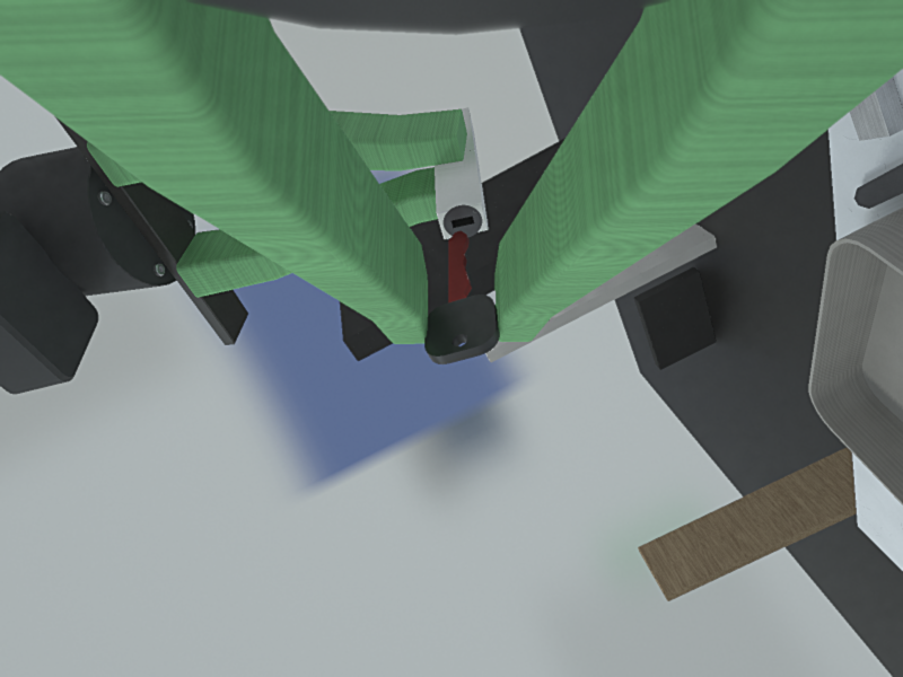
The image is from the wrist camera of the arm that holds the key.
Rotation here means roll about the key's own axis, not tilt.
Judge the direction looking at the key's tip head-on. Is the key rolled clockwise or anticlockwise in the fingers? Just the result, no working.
Clockwise

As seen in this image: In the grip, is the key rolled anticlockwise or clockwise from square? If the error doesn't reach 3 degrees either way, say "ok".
Anticlockwise

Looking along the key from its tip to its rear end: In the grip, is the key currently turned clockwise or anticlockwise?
Clockwise

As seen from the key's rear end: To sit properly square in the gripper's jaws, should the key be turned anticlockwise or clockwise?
Clockwise

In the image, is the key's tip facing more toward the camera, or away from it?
Away
